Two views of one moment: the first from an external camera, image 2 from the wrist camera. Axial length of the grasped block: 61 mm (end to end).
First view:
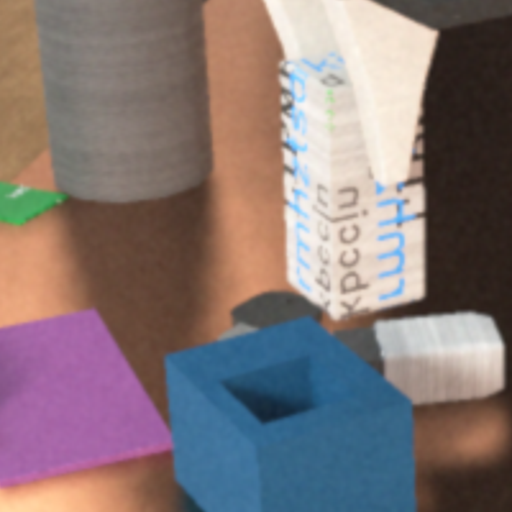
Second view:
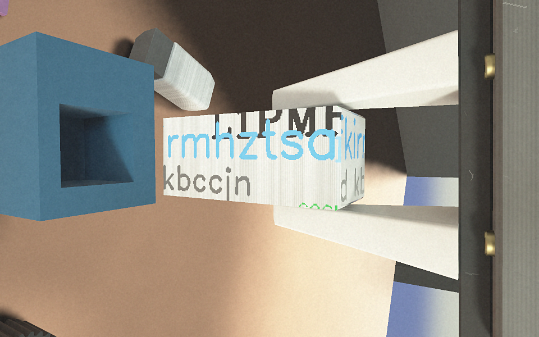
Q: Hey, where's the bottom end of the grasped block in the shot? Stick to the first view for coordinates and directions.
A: (355, 292)
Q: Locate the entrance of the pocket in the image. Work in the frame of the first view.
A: (287, 388)
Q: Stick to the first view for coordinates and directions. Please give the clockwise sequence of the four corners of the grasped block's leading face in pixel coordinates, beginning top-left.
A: (292, 285), (373, 265), (419, 299), (336, 321)
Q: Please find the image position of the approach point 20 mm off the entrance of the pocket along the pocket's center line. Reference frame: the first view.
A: (282, 318)
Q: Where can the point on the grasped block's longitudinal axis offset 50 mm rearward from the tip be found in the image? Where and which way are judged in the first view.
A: (351, 107)
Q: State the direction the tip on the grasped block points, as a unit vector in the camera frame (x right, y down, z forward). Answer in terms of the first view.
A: [0.01, 0.92, 0.38]
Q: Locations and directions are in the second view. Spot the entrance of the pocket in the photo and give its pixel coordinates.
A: (100, 146)
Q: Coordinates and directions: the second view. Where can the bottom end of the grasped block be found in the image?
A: (188, 156)
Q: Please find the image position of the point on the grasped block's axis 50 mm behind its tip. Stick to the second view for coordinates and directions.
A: (317, 157)
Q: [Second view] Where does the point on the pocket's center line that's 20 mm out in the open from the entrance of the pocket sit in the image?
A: (137, 145)
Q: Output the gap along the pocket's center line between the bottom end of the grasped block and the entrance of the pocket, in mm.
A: 23.7 mm
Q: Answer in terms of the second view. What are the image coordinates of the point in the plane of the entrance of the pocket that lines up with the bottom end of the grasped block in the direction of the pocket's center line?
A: (145, 157)
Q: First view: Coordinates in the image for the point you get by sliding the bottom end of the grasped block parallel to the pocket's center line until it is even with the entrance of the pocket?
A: (359, 374)
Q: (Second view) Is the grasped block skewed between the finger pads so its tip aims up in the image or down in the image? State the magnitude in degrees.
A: up, 1 degree
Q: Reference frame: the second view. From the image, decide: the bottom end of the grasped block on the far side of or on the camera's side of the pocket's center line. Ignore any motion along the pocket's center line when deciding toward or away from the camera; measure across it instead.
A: far side
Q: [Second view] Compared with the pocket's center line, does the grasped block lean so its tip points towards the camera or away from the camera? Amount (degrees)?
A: towards, 1 degree
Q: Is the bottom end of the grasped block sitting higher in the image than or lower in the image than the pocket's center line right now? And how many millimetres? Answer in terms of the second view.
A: lower, 4.2 mm
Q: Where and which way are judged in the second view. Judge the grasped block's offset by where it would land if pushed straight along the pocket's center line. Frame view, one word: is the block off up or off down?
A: down
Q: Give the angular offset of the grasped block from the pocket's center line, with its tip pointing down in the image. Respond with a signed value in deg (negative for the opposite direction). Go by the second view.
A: -1
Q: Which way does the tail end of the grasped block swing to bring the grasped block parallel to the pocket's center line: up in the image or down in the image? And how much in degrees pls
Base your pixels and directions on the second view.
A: up, 1 degree
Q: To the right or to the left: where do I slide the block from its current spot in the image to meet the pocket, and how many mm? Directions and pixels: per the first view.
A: To the left, 18.7 mm
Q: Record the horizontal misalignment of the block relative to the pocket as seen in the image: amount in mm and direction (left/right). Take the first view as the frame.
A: 18.7 mm right
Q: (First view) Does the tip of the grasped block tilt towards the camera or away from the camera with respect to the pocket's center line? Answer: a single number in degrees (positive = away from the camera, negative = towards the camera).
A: 0
